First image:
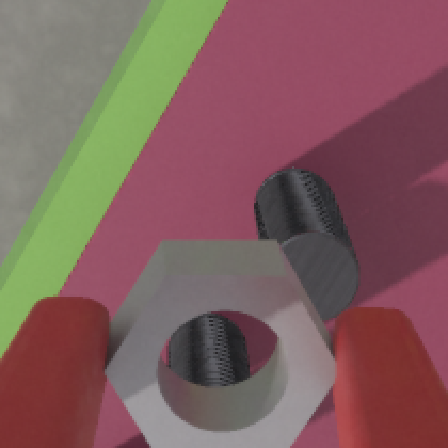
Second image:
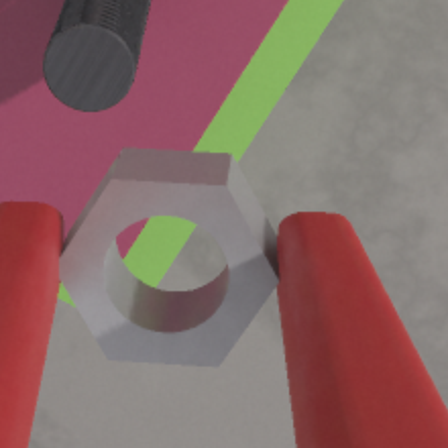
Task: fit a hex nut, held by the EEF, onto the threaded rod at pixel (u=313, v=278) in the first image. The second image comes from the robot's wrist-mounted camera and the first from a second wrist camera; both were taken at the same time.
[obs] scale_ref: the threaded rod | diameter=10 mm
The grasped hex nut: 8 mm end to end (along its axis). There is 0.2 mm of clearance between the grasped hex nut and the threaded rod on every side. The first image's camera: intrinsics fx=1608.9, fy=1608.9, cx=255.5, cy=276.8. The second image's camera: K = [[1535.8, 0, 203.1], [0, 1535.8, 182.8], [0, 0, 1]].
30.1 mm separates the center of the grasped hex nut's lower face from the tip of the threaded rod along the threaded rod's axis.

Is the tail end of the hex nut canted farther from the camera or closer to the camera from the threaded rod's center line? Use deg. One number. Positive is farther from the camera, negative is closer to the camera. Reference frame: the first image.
4

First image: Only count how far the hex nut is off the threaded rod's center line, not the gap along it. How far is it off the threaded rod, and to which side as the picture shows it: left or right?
9.4 mm to the left

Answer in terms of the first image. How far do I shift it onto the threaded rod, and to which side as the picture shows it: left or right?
9.4 mm to the right

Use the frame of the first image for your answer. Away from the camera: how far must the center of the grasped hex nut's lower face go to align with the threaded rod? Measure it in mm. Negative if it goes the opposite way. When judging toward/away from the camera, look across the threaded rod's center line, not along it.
6.4

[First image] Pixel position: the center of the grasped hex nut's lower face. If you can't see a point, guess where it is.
[217, 330]

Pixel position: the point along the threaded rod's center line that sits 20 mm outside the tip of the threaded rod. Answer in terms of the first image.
[330, 343]

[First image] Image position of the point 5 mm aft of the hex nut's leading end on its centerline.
[220, 354]

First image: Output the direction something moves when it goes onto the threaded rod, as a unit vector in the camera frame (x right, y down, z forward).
[-0.04, -0.29, 0.96]

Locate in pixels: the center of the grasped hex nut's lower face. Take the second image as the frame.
[174, 236]

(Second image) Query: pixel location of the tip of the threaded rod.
[88, 69]

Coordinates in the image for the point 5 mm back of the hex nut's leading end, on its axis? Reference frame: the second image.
[169, 258]

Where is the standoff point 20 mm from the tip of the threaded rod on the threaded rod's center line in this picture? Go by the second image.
[67, 140]

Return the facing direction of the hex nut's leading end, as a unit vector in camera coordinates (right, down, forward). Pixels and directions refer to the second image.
[0.07, -0.33, 0.94]

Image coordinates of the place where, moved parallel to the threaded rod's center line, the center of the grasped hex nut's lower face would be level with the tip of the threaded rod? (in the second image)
[188, 114]

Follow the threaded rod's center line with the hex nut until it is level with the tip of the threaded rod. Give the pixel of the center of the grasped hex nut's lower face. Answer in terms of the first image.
[211, 233]

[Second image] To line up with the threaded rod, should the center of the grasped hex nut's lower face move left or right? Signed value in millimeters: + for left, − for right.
11.1

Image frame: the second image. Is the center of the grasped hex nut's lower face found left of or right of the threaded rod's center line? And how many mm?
right, 11.1 mm
